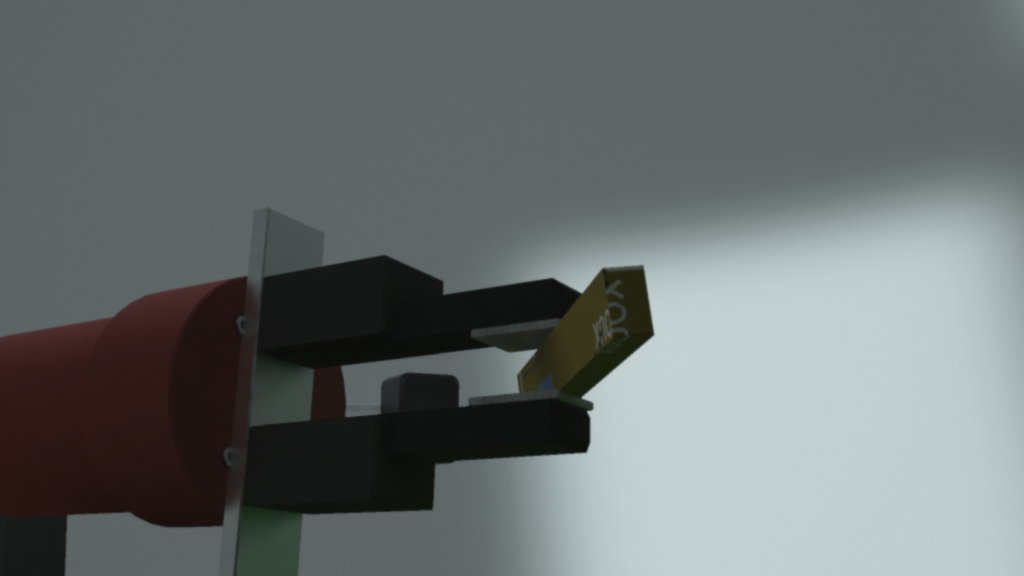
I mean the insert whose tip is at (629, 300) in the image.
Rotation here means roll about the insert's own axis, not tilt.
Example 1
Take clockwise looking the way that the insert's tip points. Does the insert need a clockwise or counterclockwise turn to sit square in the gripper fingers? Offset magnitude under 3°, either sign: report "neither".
Counterclockwise

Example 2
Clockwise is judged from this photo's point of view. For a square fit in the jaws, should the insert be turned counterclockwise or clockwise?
Clockwise

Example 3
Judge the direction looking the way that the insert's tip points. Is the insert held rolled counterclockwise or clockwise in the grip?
Clockwise

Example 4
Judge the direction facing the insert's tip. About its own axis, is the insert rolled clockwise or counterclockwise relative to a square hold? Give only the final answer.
Counterclockwise
